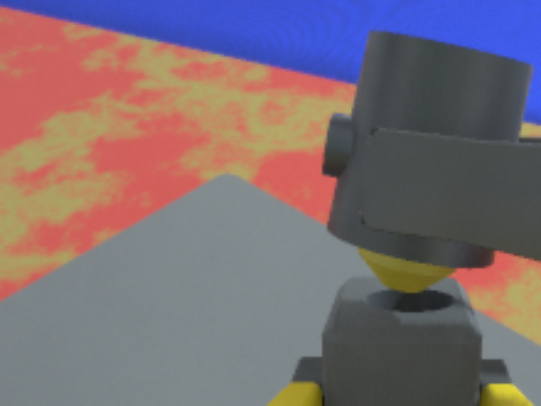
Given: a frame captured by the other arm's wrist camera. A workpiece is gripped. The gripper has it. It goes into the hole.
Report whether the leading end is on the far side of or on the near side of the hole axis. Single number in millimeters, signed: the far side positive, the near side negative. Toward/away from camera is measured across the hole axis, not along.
-16

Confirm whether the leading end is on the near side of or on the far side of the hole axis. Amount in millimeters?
16 mm to the near side

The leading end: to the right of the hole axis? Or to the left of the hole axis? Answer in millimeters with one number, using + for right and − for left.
-2

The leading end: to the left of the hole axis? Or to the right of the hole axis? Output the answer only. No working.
Left

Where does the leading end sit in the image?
(401, 285)

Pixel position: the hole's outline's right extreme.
(455, 299)

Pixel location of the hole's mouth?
(410, 299)

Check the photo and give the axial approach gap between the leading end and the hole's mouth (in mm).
7

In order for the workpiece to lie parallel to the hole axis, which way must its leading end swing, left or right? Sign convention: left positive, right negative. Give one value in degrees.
-11.1

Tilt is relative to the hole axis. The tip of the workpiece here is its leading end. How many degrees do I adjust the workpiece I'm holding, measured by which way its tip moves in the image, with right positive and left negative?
11.1°

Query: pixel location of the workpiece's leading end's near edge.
(401, 291)

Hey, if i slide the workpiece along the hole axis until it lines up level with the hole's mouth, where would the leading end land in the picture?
(401, 319)

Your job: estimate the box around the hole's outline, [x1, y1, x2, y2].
[364, 288, 455, 312]

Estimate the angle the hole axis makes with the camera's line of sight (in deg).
75.0
